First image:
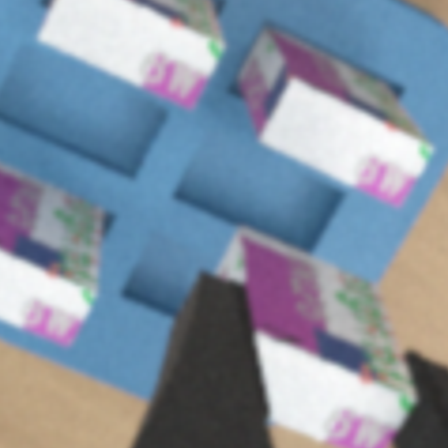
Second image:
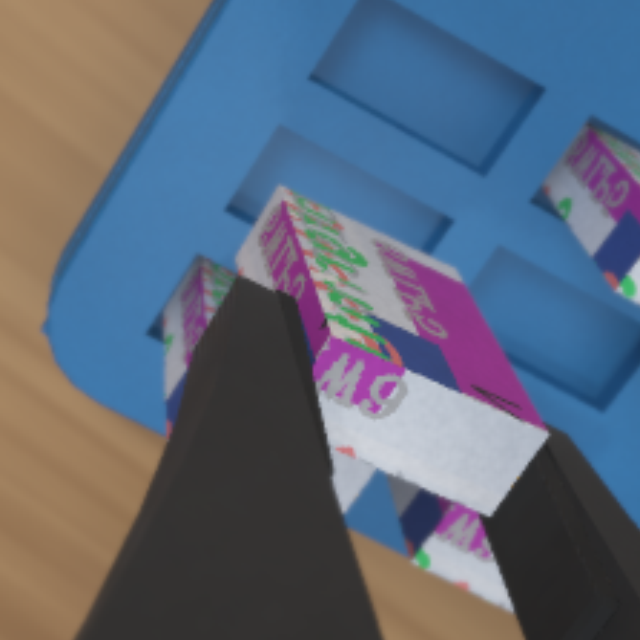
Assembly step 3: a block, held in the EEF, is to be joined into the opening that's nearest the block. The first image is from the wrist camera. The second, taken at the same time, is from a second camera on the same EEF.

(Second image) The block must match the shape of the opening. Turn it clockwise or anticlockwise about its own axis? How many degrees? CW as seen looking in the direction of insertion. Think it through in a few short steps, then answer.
Across its leading end, its midline runs from x=323, y=299 to x=368, y=227
Matched to the opening, that would run from x=322, y=298 to x=370, y=227
So it's rolled about 2° anticlockwise
Answer: clockwise, 2°
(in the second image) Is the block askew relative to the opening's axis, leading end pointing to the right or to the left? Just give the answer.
left
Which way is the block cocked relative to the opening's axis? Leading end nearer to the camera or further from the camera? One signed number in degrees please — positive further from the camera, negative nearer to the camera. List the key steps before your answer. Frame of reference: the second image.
Leading end at x=345, y=263
30 mm back along its center line: x=413, y=429
If it were straight, that would be at x=394, y=420
The difference has a component of 14.9 px further from the camera
At about 10.98 px/mm, that's 14.9 / 10.98 = 1.4 mm
Its back end leans asin(1.4 / 30) = 3° that way, so its leading end points nearer to the camera
Answer: -3
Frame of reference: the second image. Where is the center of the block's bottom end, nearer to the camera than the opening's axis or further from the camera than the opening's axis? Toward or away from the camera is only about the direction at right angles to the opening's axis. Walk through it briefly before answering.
The second image: leading end at x=345, y=263, opening at x=339, y=215
The first image: leading end at x=295, y=283, opening at x=259, y=195
Let g be the gap along the axis, d the offset away from the second image's camera, and s the offset to the right in the second image
s ≈ -0.9 mm
In the second image it looks 4.7 mm out along the axis: 0.4 g + 0.92 d + 0.01 s = 4.7
In the first image it looks 12.5 mm out along the axis: 0.38 g - 0.92 d + 0.1 s = 12.5
Solving: g = 22.2 mm, d = -4.5 mm
Answer: nearer
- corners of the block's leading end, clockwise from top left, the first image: x=240, y=225, x=377, y=284, x=346, y=338, x=211, y=281
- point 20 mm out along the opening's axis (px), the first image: x=275, y=250
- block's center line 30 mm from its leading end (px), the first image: x=315, y=398
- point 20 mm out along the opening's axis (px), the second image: x=364, y=291
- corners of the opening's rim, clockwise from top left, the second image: x=278, y=123, x=455, y=220, x=397, y=303, x=223, y=210
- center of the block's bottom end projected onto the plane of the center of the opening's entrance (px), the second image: x=320, y=182
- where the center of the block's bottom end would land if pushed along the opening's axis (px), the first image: x=276, y=219
